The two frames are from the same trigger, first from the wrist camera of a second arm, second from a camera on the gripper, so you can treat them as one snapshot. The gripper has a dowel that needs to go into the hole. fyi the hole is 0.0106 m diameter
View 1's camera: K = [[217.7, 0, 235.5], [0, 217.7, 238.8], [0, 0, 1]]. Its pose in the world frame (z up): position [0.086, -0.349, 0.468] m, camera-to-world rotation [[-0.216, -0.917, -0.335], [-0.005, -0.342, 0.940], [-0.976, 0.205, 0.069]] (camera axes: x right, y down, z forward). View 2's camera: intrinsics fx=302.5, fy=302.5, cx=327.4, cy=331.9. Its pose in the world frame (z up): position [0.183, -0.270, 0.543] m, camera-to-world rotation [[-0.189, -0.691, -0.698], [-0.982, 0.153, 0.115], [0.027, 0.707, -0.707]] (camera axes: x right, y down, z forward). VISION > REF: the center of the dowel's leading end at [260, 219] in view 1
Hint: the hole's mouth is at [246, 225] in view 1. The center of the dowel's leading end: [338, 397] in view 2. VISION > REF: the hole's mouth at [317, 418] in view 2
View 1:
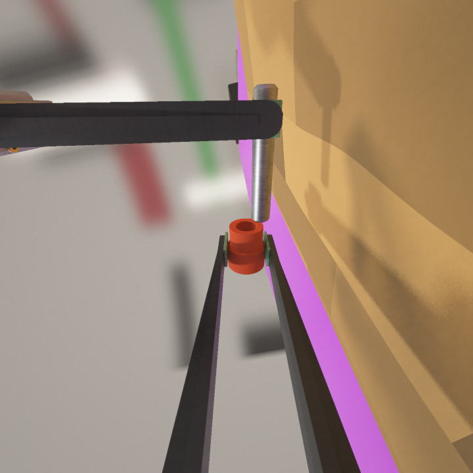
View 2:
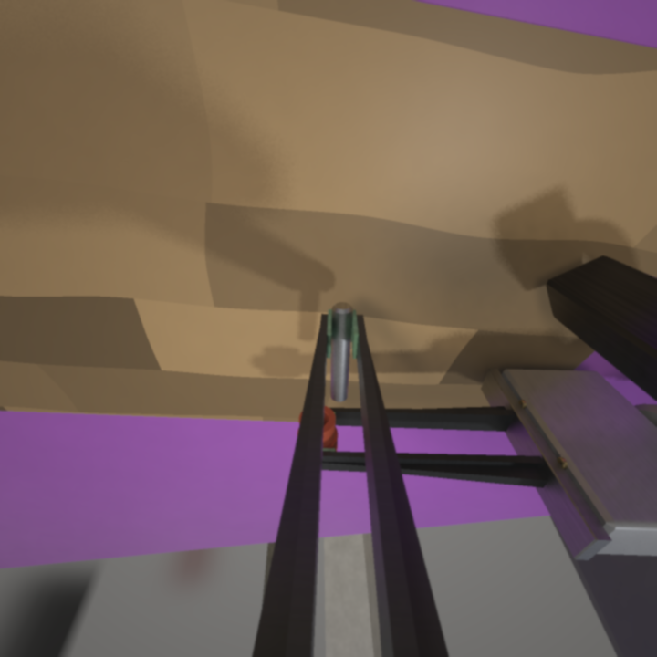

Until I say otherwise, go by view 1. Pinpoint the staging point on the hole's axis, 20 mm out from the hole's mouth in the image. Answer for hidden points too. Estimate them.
[246, 187]

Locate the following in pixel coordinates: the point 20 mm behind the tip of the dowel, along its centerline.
[262, 175]

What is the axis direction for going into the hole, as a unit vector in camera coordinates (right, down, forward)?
[0.02, 0.85, 0.52]

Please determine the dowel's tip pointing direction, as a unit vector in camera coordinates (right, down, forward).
[0.02, 0.85, 0.52]

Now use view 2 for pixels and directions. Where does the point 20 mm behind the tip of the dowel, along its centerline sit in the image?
[340, 365]

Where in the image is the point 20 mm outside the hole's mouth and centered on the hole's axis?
[316, 387]

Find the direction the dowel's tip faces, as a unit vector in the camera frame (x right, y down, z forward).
[-0.01, 0.83, 0.56]

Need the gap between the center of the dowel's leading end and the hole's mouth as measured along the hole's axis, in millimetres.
8.4

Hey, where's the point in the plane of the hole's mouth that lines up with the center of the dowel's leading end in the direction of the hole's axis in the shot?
[338, 409]

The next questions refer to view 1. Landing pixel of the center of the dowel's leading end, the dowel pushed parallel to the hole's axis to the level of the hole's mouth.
[259, 235]

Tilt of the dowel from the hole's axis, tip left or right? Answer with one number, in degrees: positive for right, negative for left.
0

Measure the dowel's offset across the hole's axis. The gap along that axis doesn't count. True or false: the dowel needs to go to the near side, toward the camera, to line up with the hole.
False

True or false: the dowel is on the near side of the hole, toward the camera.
True

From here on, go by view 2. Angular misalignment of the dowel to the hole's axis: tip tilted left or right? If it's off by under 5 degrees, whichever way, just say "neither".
neither

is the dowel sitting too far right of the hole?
yes

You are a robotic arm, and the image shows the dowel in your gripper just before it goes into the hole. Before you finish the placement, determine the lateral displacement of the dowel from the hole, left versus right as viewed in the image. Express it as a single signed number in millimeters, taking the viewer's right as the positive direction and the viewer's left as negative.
+10.3 mm
